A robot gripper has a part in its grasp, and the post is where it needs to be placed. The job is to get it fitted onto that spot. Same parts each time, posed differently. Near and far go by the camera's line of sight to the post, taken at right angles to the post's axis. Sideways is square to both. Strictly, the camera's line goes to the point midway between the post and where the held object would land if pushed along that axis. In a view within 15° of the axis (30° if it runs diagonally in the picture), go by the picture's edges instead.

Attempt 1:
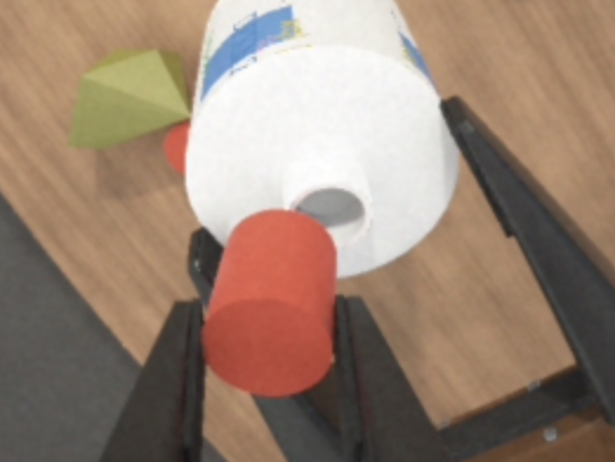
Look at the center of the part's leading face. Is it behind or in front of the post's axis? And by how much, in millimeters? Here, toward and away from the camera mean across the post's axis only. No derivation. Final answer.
behind, 8.0 mm
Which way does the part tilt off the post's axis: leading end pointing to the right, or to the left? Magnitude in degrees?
right, 7 degrees
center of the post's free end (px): (329, 217)
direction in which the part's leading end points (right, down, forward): [0.08, -0.42, 0.90]

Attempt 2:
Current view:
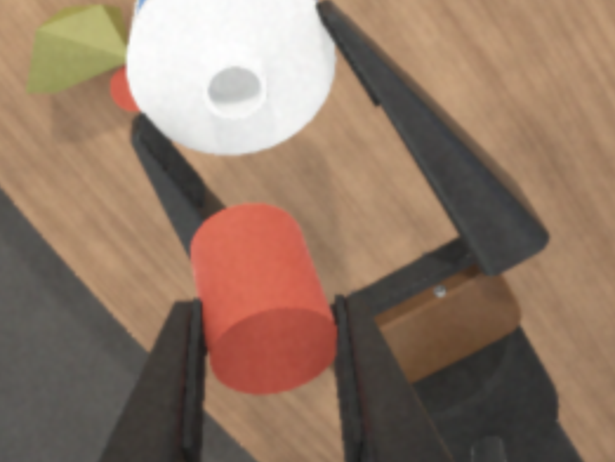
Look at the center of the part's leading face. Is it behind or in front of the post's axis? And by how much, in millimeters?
behind, 3.6 mm
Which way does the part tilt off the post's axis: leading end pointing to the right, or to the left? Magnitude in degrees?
left, 5 degrees
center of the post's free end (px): (235, 90)
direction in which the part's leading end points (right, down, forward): [-0.22, -0.52, 0.83]

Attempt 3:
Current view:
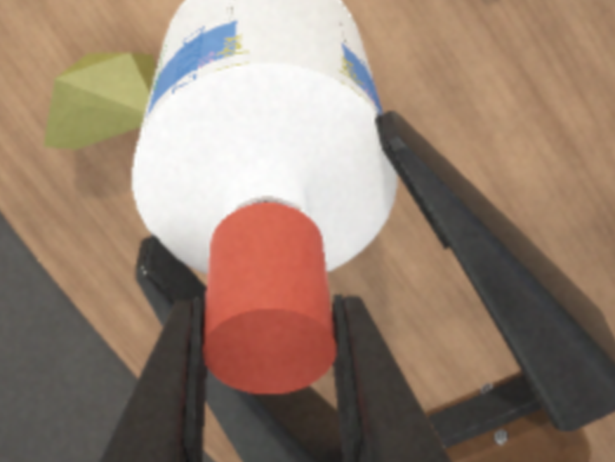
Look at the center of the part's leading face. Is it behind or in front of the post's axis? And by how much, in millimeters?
0.0 mm
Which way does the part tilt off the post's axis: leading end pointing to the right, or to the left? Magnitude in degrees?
0 degrees
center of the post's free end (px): (266, 228)
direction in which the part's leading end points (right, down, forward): [-0.04, -0.52, 0.85]

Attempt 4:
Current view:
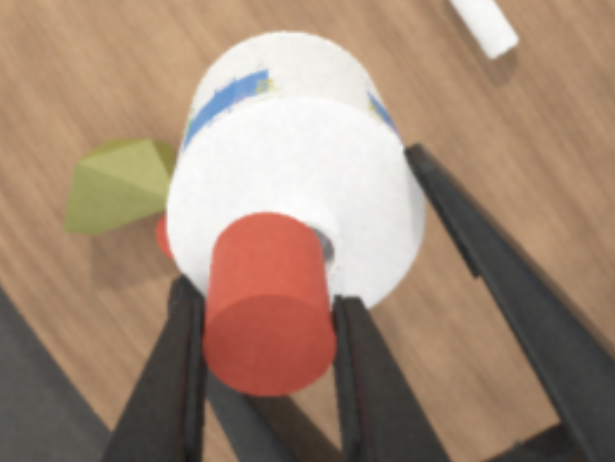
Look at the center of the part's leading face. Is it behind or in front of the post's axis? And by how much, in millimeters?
in front, 2.5 mm
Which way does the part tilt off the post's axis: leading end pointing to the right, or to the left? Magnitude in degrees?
0 degrees
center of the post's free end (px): (300, 256)
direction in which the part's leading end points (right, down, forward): [-0.04, -0.38, 0.92]

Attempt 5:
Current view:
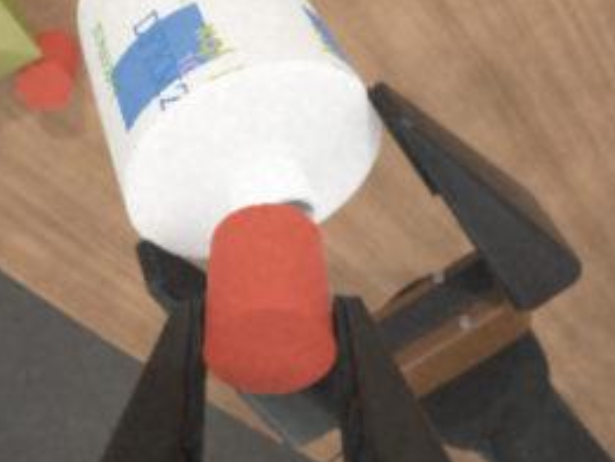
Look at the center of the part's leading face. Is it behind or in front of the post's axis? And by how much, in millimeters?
in front, 2.7 mm
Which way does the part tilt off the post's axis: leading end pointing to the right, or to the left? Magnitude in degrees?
right, 14 degrees
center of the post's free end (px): (282, 224)
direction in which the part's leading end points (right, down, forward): [-0.04, -0.52, 0.85]

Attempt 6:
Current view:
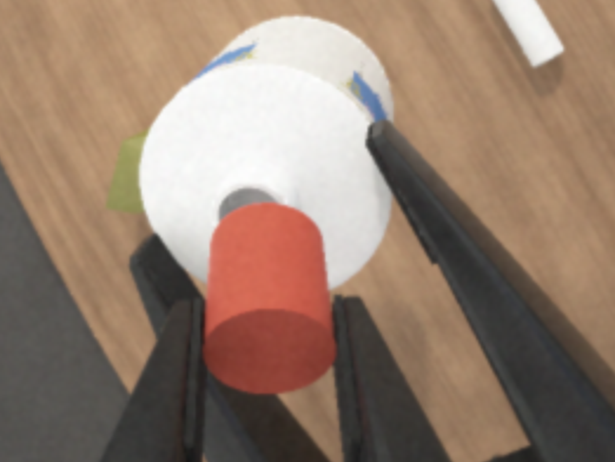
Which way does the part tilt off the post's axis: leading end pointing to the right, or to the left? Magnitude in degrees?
left, 14 degrees
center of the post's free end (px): (251, 219)
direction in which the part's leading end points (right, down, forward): [-0.04, -0.52, 0.85]

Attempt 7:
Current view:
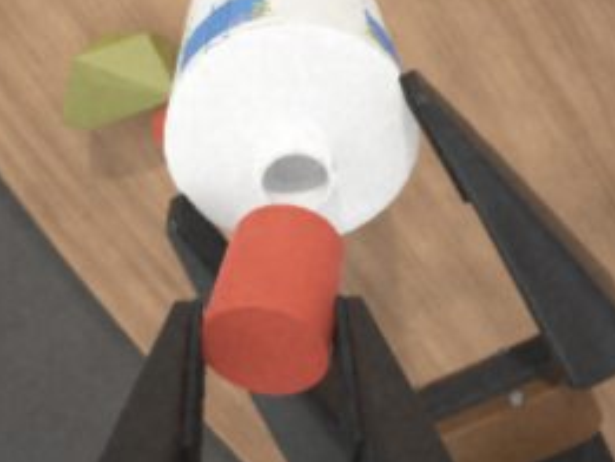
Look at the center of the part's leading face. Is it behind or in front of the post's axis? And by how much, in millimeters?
behind, 4.9 mm
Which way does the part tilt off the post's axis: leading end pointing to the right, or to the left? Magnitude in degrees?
right, 11 degrees
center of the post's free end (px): (295, 182)
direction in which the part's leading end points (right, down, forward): [0.15, -0.51, 0.85]

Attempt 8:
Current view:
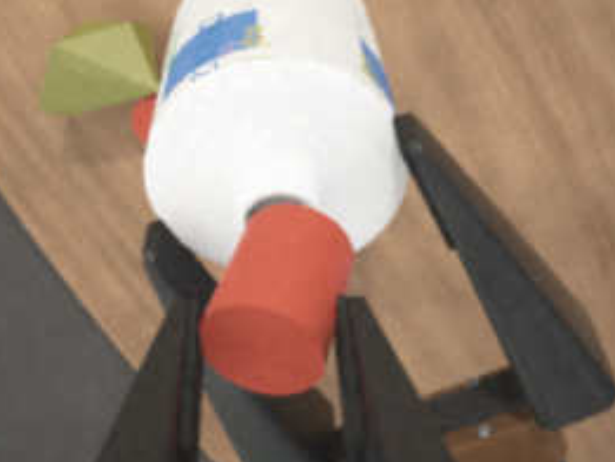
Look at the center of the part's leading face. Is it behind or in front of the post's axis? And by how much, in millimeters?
behind, 0.3 mm
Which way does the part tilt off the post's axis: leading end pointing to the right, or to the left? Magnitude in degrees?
right, 16 degrees
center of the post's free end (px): (278, 222)
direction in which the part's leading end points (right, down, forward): [0.24, -0.51, 0.83]
